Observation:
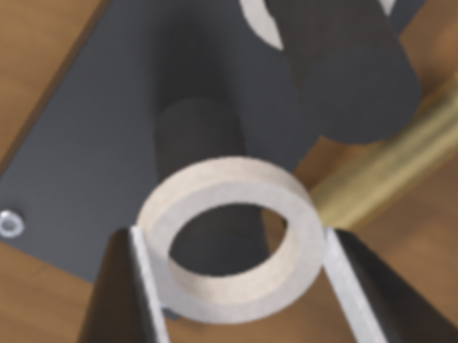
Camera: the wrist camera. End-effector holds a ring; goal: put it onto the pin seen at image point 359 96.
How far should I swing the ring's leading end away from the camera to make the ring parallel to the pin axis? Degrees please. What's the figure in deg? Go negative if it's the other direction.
2.7
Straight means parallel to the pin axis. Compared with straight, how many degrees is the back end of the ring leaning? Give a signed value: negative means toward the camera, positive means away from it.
+2.7°
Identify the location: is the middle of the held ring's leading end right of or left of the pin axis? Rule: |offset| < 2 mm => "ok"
Left
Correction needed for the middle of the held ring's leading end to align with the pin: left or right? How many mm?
Right, 20.2 mm
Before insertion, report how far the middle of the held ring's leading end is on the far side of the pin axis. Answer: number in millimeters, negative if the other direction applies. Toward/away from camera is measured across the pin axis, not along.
9.0
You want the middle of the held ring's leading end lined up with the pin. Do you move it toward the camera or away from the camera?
Toward
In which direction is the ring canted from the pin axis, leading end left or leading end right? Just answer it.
Left
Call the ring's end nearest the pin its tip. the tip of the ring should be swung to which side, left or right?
right
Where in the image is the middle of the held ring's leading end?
(224, 228)
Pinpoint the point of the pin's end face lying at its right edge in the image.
(420, 84)
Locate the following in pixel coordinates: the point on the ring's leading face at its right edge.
(311, 205)
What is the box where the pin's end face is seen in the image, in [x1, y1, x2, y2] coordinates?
[299, 46, 421, 144]
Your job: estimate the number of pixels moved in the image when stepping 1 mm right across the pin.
8.3
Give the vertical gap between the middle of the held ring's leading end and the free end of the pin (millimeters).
8.9 mm
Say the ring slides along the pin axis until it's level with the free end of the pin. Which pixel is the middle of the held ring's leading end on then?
(216, 184)
